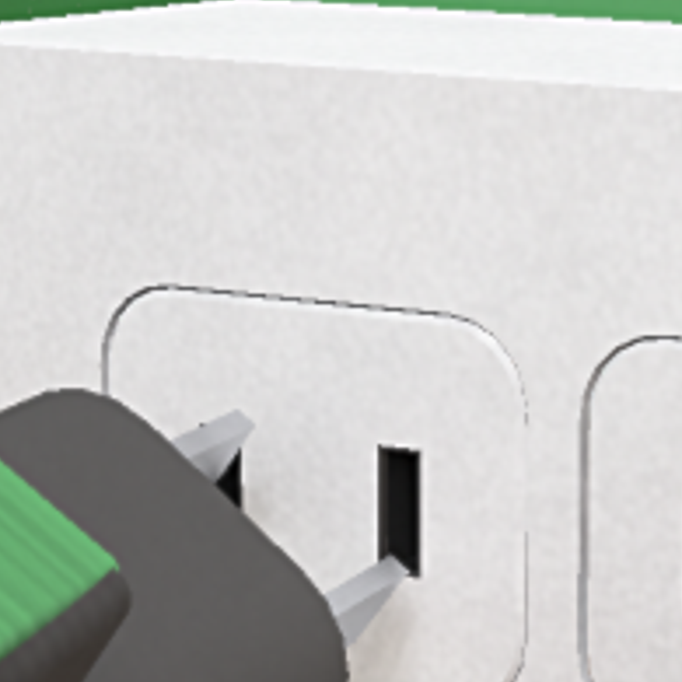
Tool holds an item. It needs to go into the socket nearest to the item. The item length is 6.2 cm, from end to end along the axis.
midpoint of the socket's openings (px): (309, 500)
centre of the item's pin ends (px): (299, 524)
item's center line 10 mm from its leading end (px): (217, 570)
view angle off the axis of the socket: 34°
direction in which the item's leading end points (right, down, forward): [0.40, -0.40, 0.83]
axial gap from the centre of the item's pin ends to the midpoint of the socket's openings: 2 mm
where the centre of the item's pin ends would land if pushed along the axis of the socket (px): (316, 519)
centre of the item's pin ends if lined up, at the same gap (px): (292, 506)
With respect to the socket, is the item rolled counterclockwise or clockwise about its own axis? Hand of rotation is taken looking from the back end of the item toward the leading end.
clockwise
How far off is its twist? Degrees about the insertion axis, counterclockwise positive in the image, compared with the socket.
-39
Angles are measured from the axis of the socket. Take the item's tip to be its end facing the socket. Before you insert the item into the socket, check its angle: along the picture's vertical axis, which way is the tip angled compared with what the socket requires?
Up
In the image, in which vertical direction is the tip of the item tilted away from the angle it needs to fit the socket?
Up
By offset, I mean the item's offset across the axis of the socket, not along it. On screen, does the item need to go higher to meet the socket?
Yes
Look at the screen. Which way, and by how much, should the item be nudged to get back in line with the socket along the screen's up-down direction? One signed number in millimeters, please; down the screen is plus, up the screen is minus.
-1 mm
